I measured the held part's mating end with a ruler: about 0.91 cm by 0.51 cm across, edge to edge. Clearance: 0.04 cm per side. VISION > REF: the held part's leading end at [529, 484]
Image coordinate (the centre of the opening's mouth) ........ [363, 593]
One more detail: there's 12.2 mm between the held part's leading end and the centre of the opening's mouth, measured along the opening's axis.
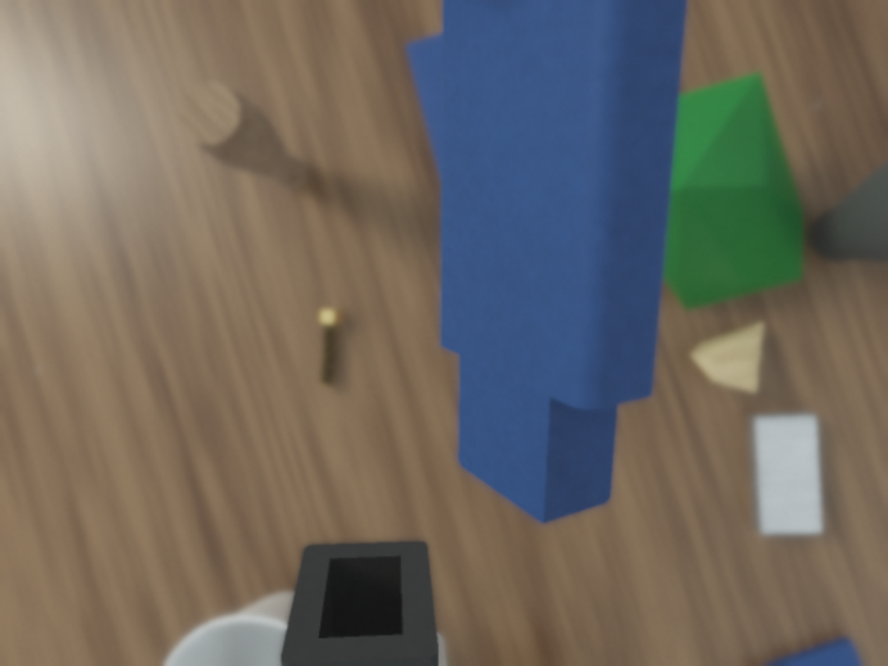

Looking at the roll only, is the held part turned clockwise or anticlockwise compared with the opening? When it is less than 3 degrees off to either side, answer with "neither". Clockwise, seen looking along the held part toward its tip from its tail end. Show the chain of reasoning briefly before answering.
Across its tip, its midline runs from [498, 493] to [559, 475]
Matched to the opening, that would run from [492, 485] to [567, 483]
So it's rolled about 27° anticlockwise
=> anticlockwise

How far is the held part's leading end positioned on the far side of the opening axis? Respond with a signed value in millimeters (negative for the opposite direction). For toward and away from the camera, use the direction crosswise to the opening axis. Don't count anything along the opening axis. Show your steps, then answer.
Tip at [529, 484], opening at [363, 593]
Gap along the axis ≈ 12.2 mm
Pushed straight in, it lands at [522, 647]
Its miss has a component of 52.9 px nearer to the camera
Scale that way ≈ 8.89 px/mm
Offset = 52.9 / 8.89 = 6.0 mm
=> -6.0
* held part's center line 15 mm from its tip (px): [540, 248]
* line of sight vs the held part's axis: 64 degrees
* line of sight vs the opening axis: 55 degrees
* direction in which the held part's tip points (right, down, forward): [-0.01, 0.97, 0.26]
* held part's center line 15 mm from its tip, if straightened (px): [540, 248]
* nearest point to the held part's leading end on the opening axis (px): [359, 445]
